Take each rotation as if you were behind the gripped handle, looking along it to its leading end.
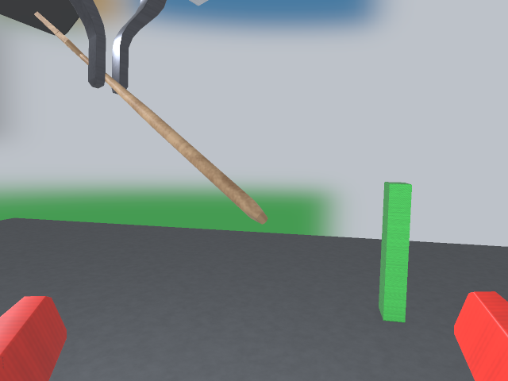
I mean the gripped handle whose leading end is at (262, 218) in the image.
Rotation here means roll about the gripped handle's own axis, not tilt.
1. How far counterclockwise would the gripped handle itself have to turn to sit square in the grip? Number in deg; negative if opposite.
-27
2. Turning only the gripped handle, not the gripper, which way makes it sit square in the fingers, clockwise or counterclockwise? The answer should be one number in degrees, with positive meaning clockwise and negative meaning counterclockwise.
27
